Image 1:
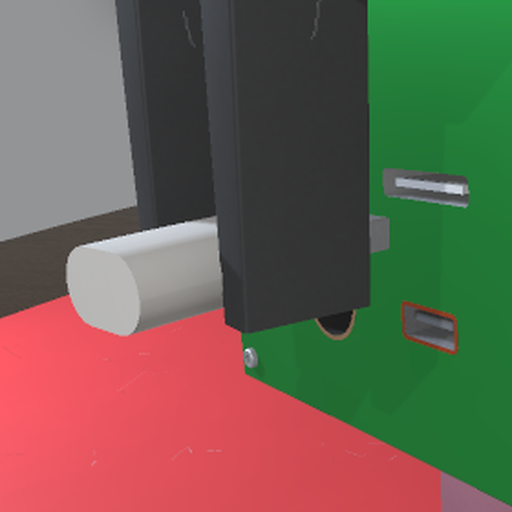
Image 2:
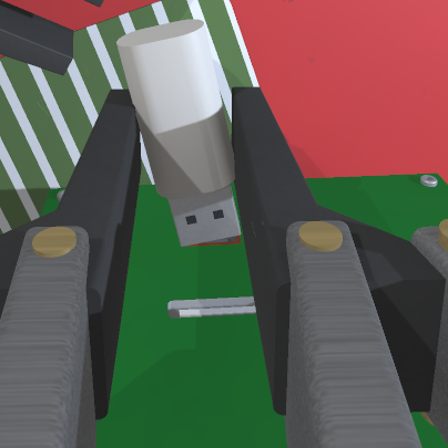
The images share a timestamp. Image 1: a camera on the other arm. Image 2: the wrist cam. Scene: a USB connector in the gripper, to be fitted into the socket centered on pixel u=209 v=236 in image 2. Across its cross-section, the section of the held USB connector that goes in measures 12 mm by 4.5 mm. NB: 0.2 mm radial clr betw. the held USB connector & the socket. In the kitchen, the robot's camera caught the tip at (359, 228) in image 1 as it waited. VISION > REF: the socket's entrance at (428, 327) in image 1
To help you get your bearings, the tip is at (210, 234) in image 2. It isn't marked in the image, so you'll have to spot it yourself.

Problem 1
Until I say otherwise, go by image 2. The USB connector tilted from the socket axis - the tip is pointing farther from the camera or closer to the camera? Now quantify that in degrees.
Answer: Farther, 1 deg

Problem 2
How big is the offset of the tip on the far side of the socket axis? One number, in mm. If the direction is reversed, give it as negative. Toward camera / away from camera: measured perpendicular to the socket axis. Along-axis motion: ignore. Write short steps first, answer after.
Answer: Image 2: tip at (210, 234), socket at (209, 236)
Image 1: tip at (359, 228), socket at (428, 327)
Let g be the gap along the axis, d the offset away from image 2's camera, and s the offset to the right in image 2
s ≈ 0.1 mm
In image 2 it looks 0.3 mm out along the axis: 0.81 g + 0.59 d = 0.3
In image 1 it looks -16.1 mm across the axis (down is positive): 0.91 d - 0.42 s = -16.1
Solving: g = 13.2 mm, d = -17.6 mm
Final answer: -17.6

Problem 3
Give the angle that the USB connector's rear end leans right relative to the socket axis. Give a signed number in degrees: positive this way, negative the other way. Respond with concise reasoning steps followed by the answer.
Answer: Tip at (210, 234)
30 mm back along its center line: (176, 97)
If it were straight, that would be at (210, 93)
The difference has a component of 33.8 px left
At about 5.46 px/mm, that's 33.8 / 5.46 = 6.2 mm
Its rear end leans asin(6.2 / 30) = 12° that way, so its tip points right
Final answer: -12
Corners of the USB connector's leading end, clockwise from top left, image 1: (328, 208), (390, 217), (391, 249), (329, 238)
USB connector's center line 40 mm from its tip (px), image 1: (121, 284)
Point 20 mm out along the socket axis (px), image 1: (321, 352)
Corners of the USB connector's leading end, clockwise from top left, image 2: (180, 233), (239, 221), (241, 235), (180, 247)
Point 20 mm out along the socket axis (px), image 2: (209, 159)
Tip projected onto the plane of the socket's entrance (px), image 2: (210, 290)
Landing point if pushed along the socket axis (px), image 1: (431, 216)

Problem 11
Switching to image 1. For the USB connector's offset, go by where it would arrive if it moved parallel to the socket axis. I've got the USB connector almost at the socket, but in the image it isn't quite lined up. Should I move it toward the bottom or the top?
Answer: bottom

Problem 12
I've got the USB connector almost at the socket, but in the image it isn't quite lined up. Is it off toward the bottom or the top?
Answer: top
